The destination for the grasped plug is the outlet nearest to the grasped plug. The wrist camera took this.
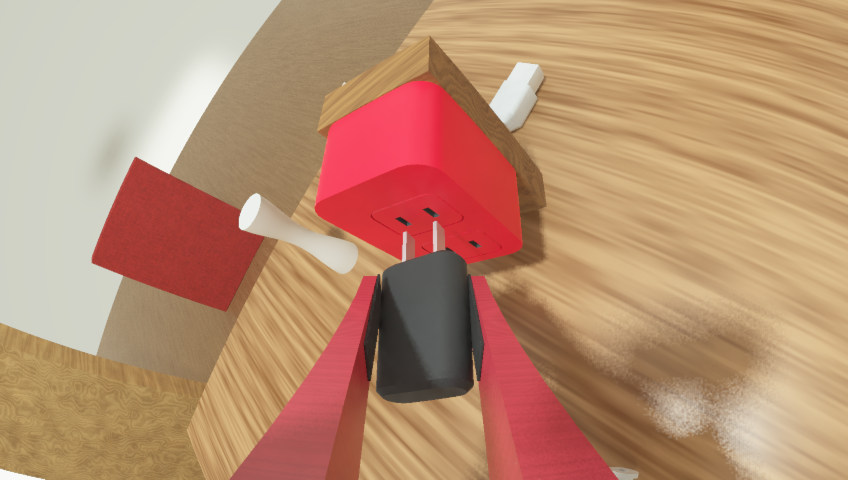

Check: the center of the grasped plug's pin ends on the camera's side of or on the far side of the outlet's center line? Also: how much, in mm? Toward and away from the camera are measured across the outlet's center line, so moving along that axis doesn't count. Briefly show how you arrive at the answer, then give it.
Leading end at [423, 230], outlet at [417, 217]
Gap along the axis ≈ 3.5 mm
Pushed straight in, it lands at [424, 222]
Its miss has a component of 4.9 px away from the camera
Scale that way ≈ 1.26 px/mm
Offset = 4.9 / 1.26 = 3.9 mm
=> Far side, 3.9 mm
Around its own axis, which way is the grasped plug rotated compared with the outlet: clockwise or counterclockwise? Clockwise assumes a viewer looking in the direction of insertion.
Clockwise
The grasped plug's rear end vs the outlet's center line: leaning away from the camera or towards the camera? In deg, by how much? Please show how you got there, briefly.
If it were straight, the grasped plug would be seen about 63° from end-on
It's seen about 53° from end-on
Its rear end leans 63 - 53 = 10° towards the camera, so its leading end points away from the camera
=> Towards, 10 degrees
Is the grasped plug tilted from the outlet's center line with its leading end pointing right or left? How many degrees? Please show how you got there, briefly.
Leading end at [423, 230]
50 mm back along its center line: [423, 358]
If it were straight, that would be at [419, 365]
The difference has a component of 3.3 px right
At about 3.11 px/mm, that's 3.3 / 3.11 = 1.1 mm
Its rear end leans asin(1.1 / 50) = 1° that way, so its leading end points left
=> Left, 1 degree
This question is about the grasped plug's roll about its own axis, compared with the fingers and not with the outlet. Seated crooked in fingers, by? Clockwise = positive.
-30°
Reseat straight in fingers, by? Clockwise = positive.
+30°
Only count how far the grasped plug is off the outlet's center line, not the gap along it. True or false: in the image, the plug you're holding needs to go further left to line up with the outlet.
True
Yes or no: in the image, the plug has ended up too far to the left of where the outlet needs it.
No
